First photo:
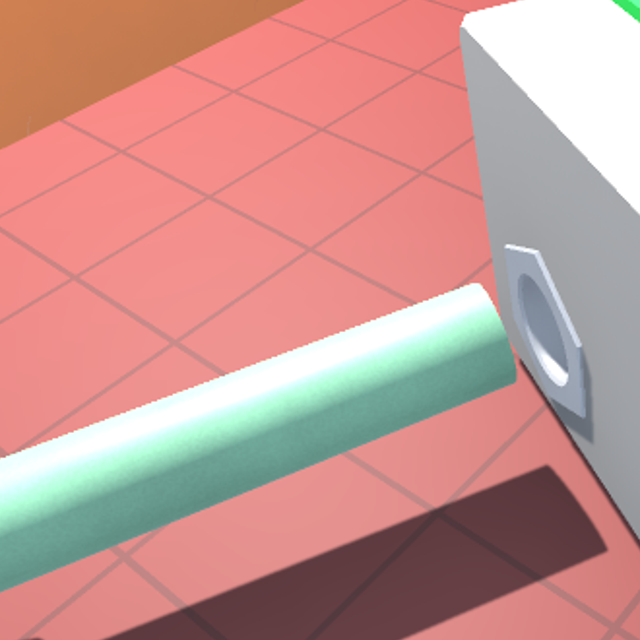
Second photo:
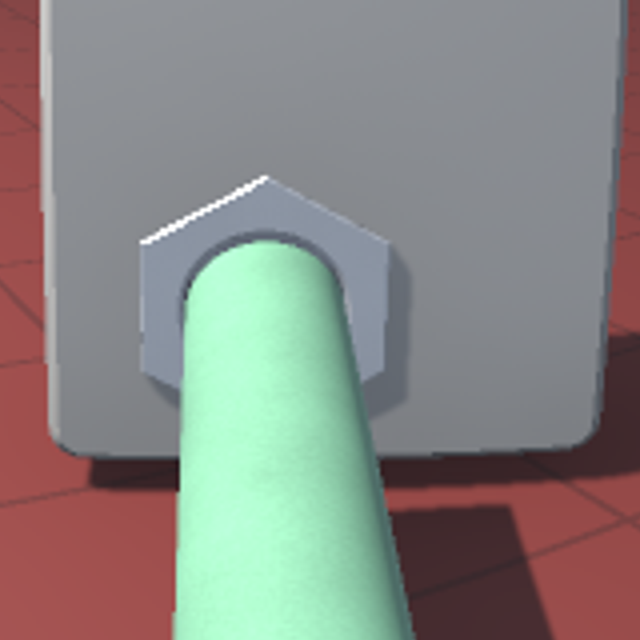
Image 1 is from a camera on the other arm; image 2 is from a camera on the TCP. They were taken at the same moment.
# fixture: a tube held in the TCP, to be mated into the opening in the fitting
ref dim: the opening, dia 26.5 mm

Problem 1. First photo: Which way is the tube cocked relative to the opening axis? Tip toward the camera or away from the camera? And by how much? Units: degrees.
toward, 1.3 deg
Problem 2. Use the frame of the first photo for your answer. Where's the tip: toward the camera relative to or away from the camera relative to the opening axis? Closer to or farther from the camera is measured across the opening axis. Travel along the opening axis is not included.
toward
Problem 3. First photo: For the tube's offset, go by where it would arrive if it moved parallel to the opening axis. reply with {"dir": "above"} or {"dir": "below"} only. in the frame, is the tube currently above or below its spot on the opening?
{"dir": "above"}
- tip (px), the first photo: (494, 333)
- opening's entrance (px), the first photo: (541, 331)
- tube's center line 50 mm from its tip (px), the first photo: (284, 415)
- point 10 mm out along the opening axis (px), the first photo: (503, 345)
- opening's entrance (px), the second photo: (264, 310)
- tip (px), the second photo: (265, 314)
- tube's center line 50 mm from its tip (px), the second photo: (279, 477)
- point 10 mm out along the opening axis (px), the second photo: (266, 334)
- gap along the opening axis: 12 mm
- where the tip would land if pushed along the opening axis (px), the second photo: (262, 287)
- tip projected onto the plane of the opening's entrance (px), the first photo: (540, 317)
